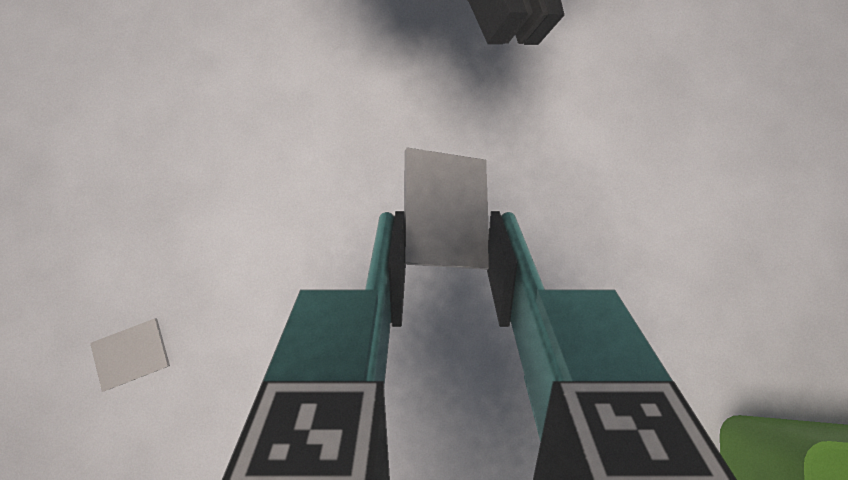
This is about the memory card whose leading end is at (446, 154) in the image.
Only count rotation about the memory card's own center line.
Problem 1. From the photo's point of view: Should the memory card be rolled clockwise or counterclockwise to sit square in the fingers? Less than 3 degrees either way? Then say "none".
Counterclockwise
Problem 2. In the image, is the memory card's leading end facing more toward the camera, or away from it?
Away
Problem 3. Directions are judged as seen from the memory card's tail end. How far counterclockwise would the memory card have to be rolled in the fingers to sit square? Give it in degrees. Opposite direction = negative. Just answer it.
19.5
